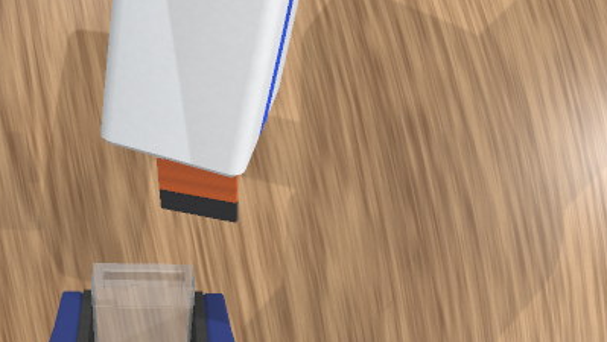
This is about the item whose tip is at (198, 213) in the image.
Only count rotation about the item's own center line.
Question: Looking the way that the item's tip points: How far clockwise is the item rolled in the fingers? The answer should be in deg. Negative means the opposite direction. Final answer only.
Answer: 6
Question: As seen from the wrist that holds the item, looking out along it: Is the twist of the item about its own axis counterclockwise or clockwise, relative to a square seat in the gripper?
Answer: Clockwise
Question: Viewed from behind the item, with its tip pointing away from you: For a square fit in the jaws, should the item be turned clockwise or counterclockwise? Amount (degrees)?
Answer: 6° counterclockwise
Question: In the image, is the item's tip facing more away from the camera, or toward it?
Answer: Away
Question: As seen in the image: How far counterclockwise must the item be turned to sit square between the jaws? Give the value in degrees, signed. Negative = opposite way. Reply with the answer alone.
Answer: 6
